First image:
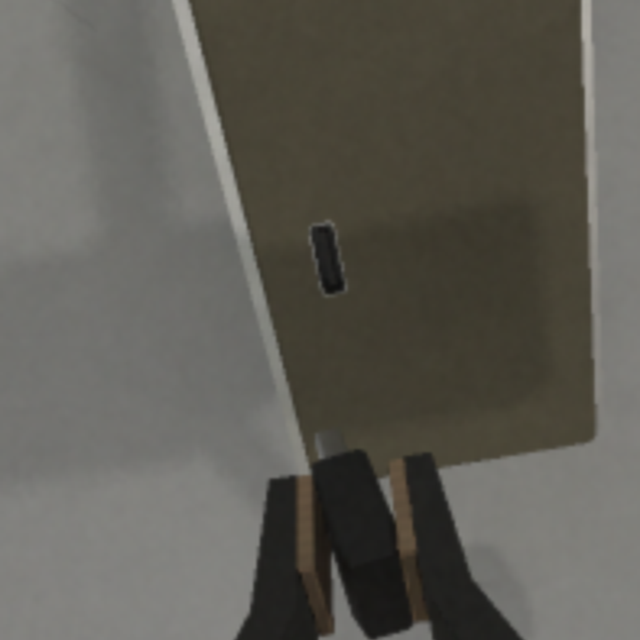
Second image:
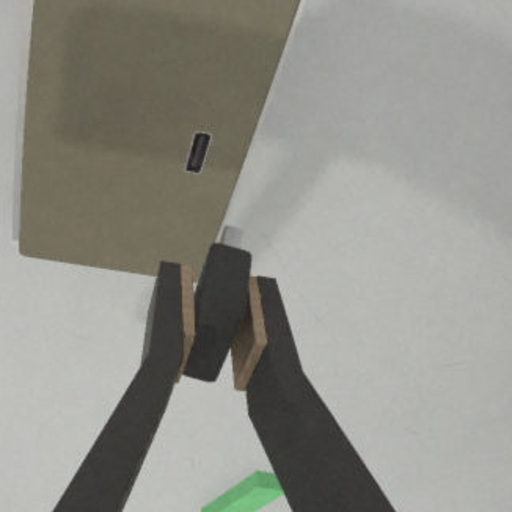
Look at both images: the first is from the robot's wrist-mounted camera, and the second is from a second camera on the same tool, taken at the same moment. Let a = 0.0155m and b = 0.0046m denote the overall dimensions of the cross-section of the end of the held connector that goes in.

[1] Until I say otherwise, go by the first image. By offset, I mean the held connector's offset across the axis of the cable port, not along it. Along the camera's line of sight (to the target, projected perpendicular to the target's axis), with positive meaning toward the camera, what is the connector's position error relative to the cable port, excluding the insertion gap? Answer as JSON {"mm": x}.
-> {"mm": -15.8}
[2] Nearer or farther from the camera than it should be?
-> farther
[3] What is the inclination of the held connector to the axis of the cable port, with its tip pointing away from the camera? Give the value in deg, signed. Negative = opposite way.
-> -4
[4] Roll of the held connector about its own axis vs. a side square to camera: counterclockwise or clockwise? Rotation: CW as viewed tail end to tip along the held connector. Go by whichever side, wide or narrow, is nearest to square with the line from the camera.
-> clockwise
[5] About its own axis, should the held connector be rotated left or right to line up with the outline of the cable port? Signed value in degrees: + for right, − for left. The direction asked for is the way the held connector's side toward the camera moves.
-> 0
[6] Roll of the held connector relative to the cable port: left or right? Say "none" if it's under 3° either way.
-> none
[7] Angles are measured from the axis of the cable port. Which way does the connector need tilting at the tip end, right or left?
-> Right
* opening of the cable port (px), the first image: (327, 260)
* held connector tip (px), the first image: (334, 464)
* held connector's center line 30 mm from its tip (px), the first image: (378, 585)
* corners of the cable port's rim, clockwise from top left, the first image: (309, 227), (331, 222), (345, 291), (324, 295)
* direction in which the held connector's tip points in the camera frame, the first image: [-0.17, -0.59, 0.79]
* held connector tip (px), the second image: (225, 251)
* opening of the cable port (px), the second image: (197, 152)
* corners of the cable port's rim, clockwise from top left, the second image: (195, 131), (211, 134), (199, 173), (184, 170)
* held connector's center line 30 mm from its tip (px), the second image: (209, 344)
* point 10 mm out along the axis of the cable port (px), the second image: (198, 172)
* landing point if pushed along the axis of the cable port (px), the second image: (217, 114)
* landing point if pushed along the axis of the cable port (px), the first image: (330, 326)
